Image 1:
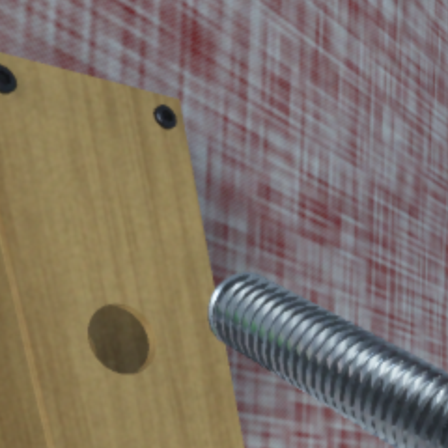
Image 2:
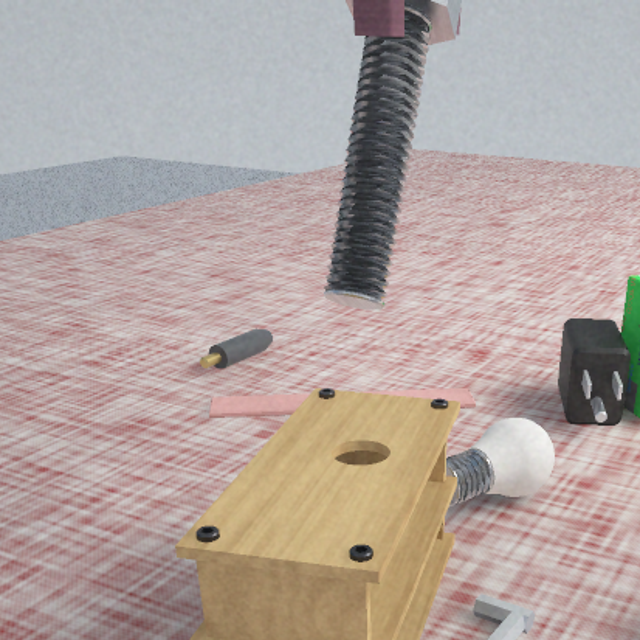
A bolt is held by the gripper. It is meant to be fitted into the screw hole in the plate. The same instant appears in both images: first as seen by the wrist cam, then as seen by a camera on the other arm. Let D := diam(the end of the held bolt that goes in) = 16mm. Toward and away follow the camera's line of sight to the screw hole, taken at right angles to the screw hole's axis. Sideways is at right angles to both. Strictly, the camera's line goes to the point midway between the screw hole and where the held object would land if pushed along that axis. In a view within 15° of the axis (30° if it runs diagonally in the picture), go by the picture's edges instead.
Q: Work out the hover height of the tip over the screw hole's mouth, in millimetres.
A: 41.2
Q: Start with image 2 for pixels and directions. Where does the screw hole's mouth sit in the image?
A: (361, 452)
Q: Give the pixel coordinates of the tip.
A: (353, 302)
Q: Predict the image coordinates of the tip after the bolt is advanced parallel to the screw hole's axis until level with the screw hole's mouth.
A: (358, 454)
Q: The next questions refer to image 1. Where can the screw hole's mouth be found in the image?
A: (123, 339)
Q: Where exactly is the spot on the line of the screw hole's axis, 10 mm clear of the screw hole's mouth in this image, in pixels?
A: (149, 334)
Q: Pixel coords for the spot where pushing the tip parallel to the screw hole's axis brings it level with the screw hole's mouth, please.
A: (124, 332)
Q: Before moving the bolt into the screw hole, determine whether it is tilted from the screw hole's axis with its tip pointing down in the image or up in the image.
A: Up
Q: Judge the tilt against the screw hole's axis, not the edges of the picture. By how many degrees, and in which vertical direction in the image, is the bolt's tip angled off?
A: 26.3° up
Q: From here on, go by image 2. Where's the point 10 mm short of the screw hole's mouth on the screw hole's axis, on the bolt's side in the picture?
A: (360, 418)
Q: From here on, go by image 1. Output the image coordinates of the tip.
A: (241, 308)
